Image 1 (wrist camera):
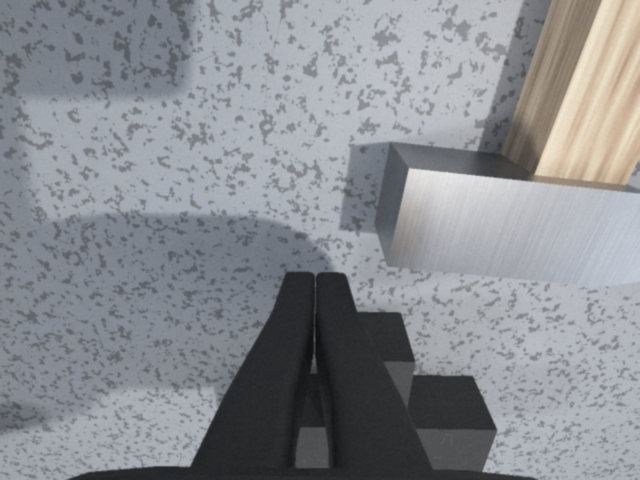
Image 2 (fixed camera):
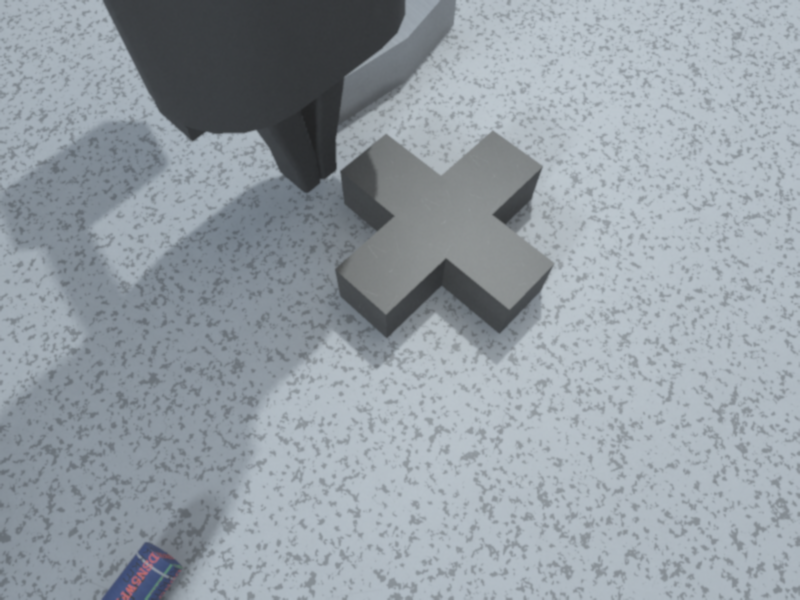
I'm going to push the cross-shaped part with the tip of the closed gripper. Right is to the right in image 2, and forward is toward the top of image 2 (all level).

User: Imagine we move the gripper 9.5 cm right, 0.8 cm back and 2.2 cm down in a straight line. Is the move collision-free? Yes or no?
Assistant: No
